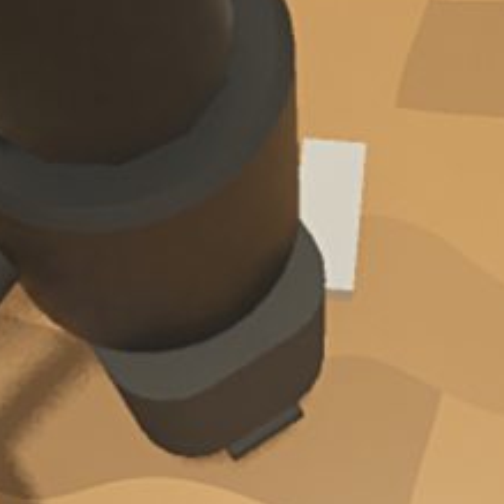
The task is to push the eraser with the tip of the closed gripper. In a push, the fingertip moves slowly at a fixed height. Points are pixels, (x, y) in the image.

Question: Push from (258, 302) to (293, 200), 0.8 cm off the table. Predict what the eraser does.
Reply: It slides along with almost no turn.
